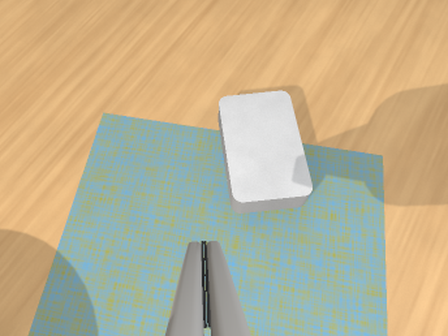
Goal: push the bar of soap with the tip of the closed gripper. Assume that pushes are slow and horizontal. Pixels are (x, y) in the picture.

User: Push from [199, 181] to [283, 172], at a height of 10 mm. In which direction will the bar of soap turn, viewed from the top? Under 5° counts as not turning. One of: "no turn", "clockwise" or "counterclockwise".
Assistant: counterclockwise
